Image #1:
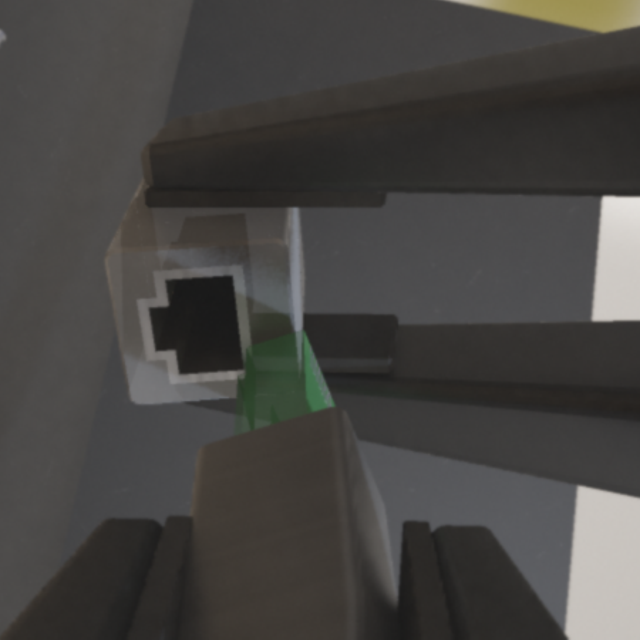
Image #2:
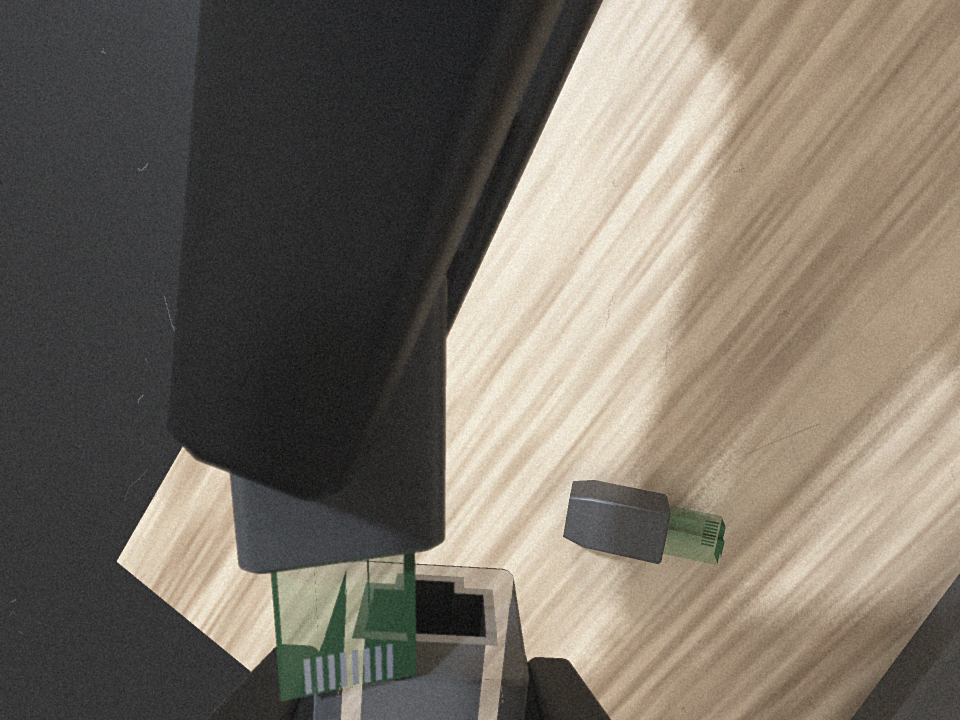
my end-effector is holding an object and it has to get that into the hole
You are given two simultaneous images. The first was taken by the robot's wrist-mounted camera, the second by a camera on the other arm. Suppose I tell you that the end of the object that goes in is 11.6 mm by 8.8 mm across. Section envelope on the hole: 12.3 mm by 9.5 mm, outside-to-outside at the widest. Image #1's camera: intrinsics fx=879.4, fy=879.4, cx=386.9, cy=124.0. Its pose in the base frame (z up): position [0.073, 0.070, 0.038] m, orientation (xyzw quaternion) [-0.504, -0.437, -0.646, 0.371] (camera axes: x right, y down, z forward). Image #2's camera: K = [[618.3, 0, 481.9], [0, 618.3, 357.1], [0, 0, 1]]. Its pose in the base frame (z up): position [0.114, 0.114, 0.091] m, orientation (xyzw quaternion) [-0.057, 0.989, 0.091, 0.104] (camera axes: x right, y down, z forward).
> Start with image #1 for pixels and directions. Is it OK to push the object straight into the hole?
Not yet. Swing the object's rear end 3° left and 3° closer to the camera, pivoting on its tip. Roll it 14° clockwise, as seen from its rear end. Move the object 10.3 mm left and 5.0 mm closer to the camera. Then slide it straight in.
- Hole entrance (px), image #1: [205, 325]
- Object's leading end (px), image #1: [291, 376]
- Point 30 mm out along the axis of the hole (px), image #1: [156, 540]
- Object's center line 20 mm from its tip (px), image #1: [294, 520]
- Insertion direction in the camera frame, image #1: [-0.06, -0.35, 0.94]
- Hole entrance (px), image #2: [427, 612]
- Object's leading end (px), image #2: [347, 662]
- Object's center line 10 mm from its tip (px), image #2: [343, 568]
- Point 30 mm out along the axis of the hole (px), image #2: [448, 338]
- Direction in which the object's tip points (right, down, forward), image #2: [-0.02, 0.96, 0.26]
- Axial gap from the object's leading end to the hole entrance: 0.6 mm
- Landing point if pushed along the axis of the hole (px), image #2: [347, 668]
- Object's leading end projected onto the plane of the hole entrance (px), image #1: [292, 372]
